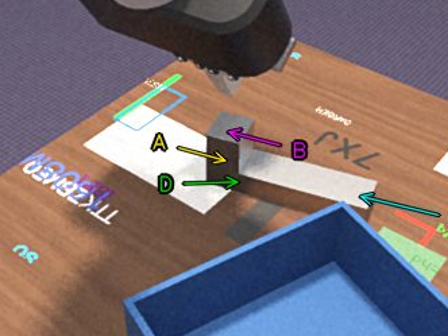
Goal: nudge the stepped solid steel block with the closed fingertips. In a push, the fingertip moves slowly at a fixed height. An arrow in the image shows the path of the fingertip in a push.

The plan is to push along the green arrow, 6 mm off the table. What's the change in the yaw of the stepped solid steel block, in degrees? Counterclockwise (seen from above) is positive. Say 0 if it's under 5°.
-9
